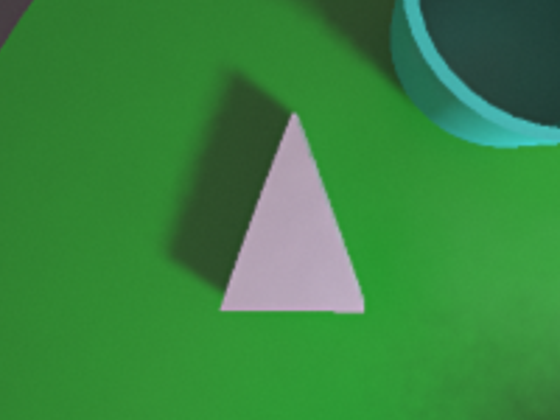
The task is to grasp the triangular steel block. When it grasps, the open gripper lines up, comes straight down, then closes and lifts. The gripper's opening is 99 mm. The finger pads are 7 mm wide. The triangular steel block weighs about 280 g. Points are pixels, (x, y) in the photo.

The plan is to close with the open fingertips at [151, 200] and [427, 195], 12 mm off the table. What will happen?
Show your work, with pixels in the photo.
Way in: clear.
The fingers overlap it by 8 mm from their tips.
Width at the pads: 21 mm
Once gripped, the pads press on it about 20° from head-on.
Weight: about 280 g
Center of mass: [294, 242], 17 mm horizontally from the middle of where it's gripped
The pads can hold that.
Answer: It's held firmly, and lifts cleanly.
